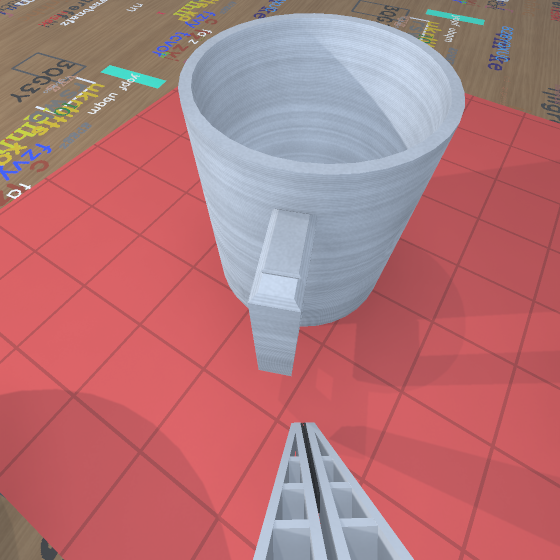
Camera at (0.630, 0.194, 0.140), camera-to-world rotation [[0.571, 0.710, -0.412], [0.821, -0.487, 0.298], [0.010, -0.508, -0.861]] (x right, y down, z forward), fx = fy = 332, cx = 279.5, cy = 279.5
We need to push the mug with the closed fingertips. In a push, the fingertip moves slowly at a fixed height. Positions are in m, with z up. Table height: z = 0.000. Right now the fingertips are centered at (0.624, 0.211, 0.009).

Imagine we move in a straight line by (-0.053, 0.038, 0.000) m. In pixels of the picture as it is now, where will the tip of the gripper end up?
(299, 275)

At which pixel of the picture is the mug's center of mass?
(304, 213)

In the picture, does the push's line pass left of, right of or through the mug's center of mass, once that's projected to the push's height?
Through it

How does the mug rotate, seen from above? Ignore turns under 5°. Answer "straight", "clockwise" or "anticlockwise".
straight

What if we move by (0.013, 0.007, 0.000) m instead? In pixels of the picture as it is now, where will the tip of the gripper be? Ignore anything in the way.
(341, 448)

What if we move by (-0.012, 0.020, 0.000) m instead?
(325, 372)
